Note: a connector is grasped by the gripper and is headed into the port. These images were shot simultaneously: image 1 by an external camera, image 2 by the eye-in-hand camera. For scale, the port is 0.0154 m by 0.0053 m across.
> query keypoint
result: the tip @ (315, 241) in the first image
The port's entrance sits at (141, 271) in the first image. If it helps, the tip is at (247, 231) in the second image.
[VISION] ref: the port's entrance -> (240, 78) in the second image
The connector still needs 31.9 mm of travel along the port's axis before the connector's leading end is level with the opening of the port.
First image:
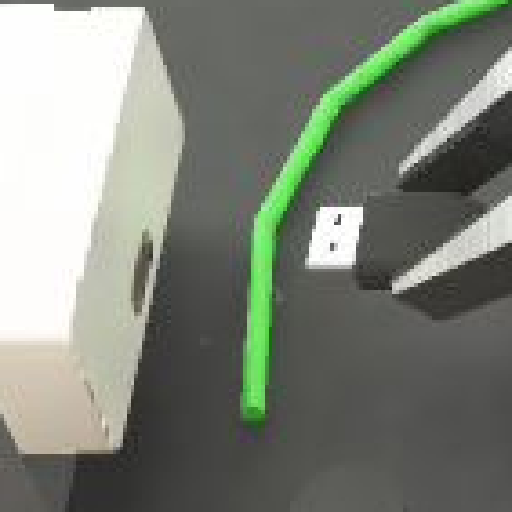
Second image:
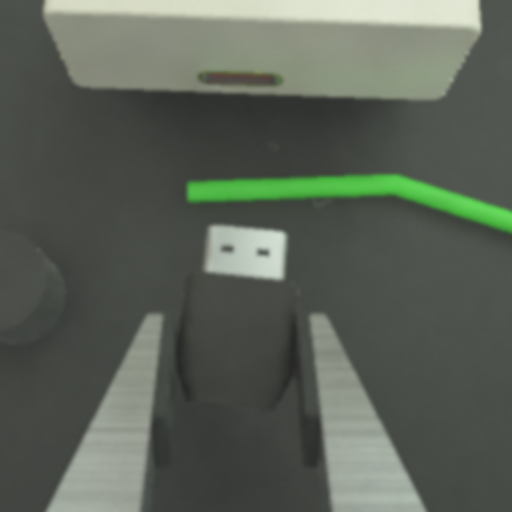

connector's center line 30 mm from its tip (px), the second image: (230, 405)
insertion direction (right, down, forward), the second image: [0.04, -0.91, 0.41]
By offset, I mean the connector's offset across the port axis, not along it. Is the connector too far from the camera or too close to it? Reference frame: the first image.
Too close to the camera, by 1.4 mm.
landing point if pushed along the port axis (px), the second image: (253, 71)
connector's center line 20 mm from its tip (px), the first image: (424, 240)
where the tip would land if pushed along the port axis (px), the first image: (138, 247)
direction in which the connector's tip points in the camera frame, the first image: [-1.00, 0.02, 0.07]
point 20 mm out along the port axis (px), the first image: (252, 268)
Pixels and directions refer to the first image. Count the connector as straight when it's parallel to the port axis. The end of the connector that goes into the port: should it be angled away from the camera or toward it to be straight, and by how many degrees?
Toward the camera, 4°
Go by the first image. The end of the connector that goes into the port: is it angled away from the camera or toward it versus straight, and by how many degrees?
Away from the camera, 4°
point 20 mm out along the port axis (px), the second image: (236, 174)
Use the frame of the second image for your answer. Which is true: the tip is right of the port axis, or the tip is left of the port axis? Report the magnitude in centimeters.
right, 0.25 cm
